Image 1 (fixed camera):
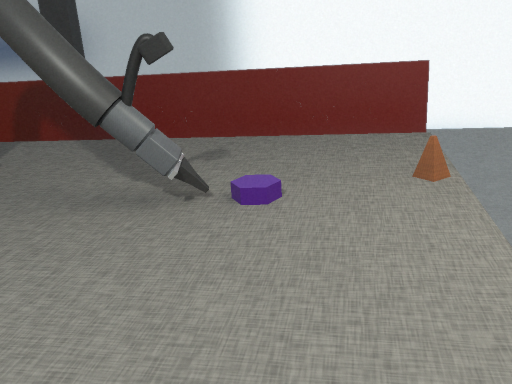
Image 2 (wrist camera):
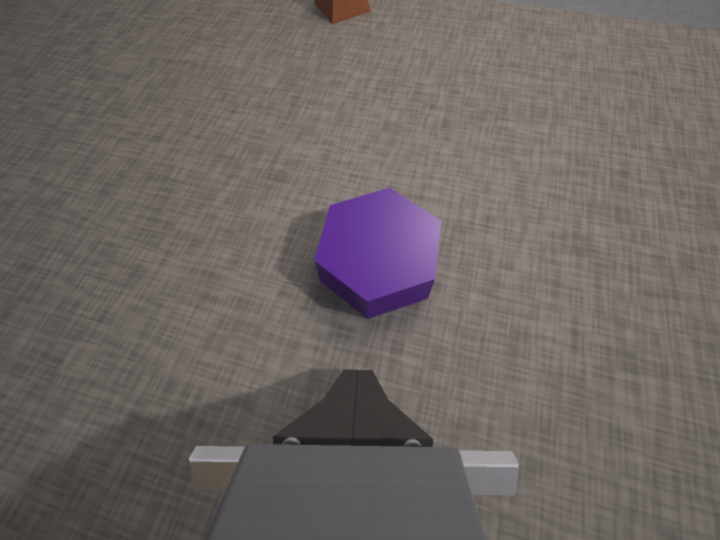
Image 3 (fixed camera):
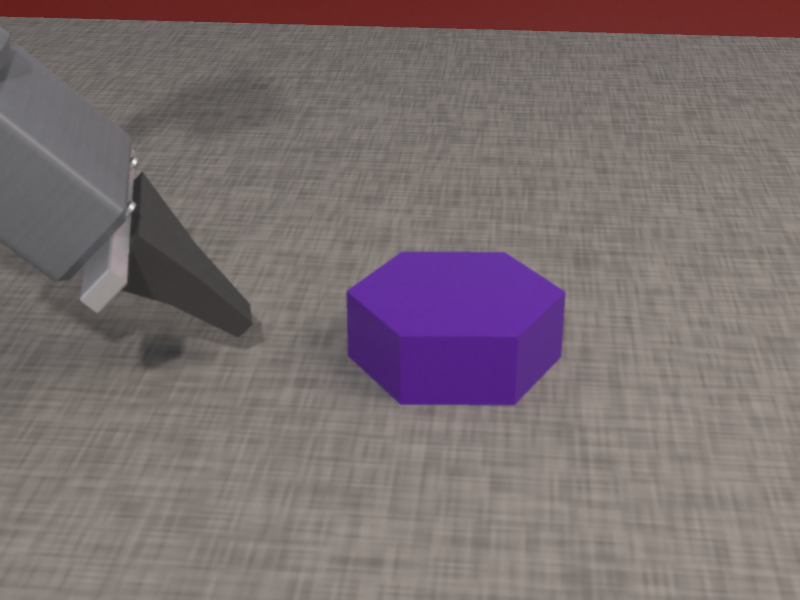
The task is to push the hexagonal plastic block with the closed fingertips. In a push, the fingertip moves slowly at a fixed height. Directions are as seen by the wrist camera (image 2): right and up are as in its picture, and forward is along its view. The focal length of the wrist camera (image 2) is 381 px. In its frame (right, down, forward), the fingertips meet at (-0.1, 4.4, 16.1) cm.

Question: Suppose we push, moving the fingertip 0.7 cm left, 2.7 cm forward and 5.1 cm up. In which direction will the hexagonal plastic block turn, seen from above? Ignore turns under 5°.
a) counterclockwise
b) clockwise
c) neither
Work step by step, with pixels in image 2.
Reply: The push goes from (358, 375) to (343, 257).
In image 2, it goes mostly up.
The center of mass is at (378, 251).
The push's line passes left of the center of mass.
Pushing up, left of the center of mass, turns it clockwise.
Answer: b
